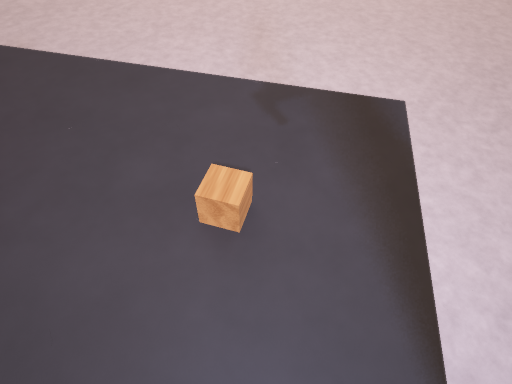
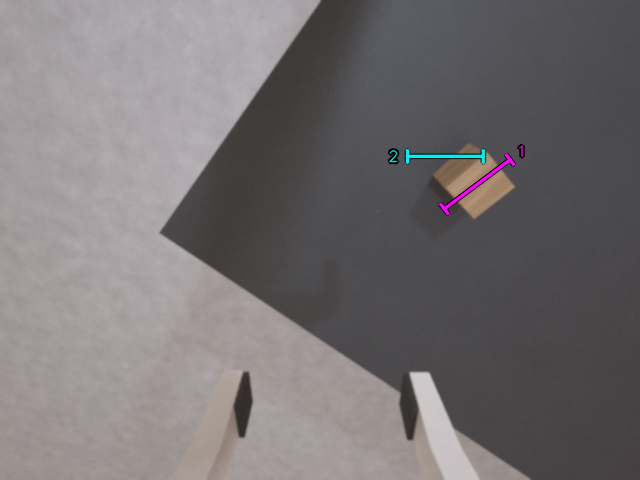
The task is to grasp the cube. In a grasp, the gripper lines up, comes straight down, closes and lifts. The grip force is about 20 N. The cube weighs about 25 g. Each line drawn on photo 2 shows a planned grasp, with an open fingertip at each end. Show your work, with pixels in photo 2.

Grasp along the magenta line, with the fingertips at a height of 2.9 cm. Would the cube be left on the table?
Open fingertips: (444, 208) and (510, 159)
Way in: clear.
The fingers overlap it by 0.5 cm from their tips.
Width at the pads: 3.4 cm
Once gripped, the pads press on it head-on.
Weight: about 25 g
Center of mass: (471, 180), 0.1 cm horizontally from the middle of where it's gripped
The pads can hold that.
Answer: No
